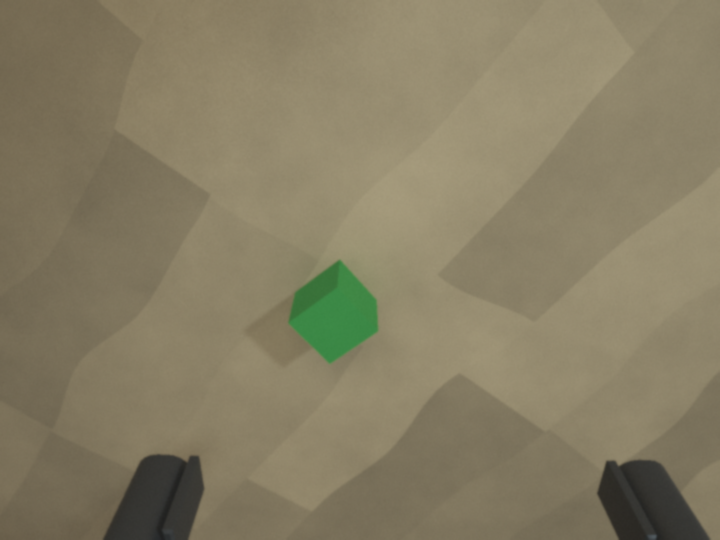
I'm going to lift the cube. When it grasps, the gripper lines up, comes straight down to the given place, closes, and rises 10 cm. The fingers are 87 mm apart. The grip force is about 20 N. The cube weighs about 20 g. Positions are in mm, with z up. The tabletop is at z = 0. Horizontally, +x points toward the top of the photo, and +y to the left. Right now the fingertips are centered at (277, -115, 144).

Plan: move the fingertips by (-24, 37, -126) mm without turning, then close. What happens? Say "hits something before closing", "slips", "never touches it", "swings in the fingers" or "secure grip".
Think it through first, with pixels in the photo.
Open fingertips: (200, 291) and (396, 294)
Their height above the table: 18 mm
Way in: clear.
The fingers overlap it by 10 mm from their tips.
They meet a corner or a slope.
That's too steep for friction to hold.
Answer: slips

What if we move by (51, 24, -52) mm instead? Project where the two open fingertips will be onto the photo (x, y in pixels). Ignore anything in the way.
(139, 176) and (470, 180)

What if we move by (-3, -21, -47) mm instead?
(316, 358) and (608, 361)
